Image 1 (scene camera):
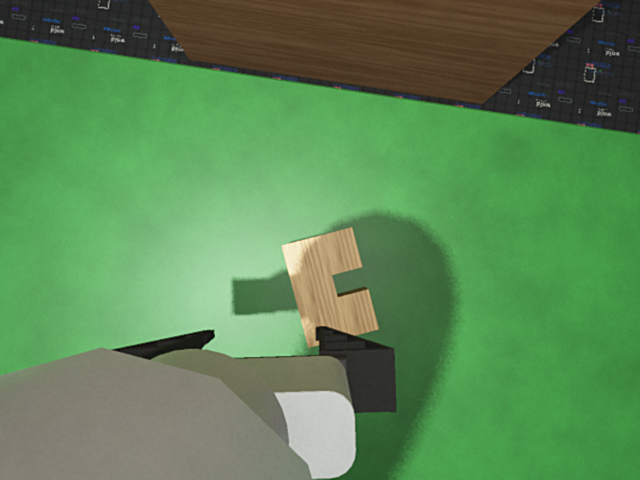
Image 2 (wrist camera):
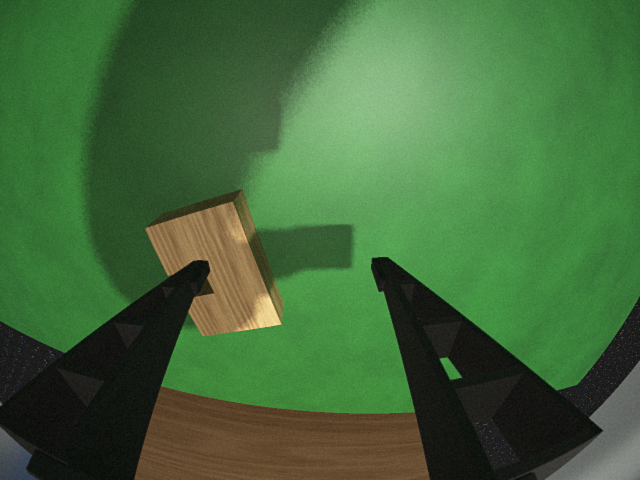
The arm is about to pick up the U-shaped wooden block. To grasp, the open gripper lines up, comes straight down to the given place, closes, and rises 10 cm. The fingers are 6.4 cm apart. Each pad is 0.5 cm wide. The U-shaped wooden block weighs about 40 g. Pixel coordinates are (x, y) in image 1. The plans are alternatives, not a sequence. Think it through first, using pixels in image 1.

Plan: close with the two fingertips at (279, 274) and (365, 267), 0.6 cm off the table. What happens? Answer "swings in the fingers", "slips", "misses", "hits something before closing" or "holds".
Way in: clear.
The fingers overlap it by 1.3 cm from their tips.
Width at the pads: 5.2 cm
Once gripped, the pads press on it about 5° from head-on.
Weight: about 40 g
Center of mass: (327, 286), 1.1 cm horizontally from the middle of where it's gripped
The pads can hold that.
Answer: holds

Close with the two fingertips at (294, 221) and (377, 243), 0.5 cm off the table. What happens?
Way in: clear.
The fingers overlap it by 1.4 cm from their tips.
They only catch its edge, so the first finger pushes it aside.
Answer: A finger catches its edge, and pushes it aside.

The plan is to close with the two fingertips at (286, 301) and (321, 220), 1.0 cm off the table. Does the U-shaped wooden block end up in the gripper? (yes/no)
Way in: clear.
The fingers overlap it by 1.0 cm from their tips.
They meet a corner or a slope.
That's too steep for friction to hold.
Answer: no

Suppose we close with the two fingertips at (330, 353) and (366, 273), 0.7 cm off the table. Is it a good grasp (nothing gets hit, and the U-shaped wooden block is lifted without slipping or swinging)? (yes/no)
Way in: clear.
The fingers overlap it by 1.3 cm from their tips.
Width at the pads: 4.0 cm
Once gripped, the pads press on it about 25° from head-on.
Weight: about 40 g
Center of mass: (327, 286), 2.7 cm horizontally from the middle of where it's gripped
The pads can hold that.
Answer: yes

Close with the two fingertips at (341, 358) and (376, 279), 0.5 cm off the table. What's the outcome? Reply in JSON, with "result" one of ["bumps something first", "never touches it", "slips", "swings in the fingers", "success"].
Way in: clear.
The fingers overlap it by 1.4 cm from their tips.
They meet a corner or a slope.
That's too steep for friction to hold.
Answer: {"result": "slips"}

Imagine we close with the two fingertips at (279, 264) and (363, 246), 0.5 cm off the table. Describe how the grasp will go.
Way in: clear.
The fingers overlap it by 1.4 cm from their tips.
Width at the pads: 5.0 cm
Once gripped, the pads press on it head-on.
Weight: about 40 g
Center of mass: (327, 286), 2.3 cm horizontally from the middle of where it's gripped
The pads can hold that.
Answer: It's held firmly, and lifts cleanly.
